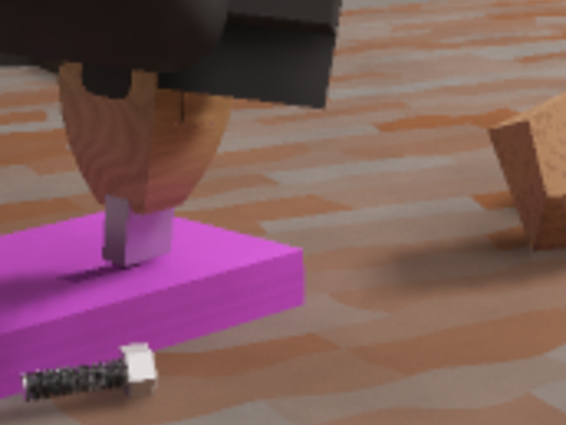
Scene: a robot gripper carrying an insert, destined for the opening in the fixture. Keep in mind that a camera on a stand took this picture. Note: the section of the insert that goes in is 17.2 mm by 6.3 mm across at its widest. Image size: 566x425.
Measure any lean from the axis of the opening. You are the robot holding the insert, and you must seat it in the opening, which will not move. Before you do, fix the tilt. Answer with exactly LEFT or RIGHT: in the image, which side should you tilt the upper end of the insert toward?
LEFT
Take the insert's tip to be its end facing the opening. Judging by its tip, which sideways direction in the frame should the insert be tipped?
Right
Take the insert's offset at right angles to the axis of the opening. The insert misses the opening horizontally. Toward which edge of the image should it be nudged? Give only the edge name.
left
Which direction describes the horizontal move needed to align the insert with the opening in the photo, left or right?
Left
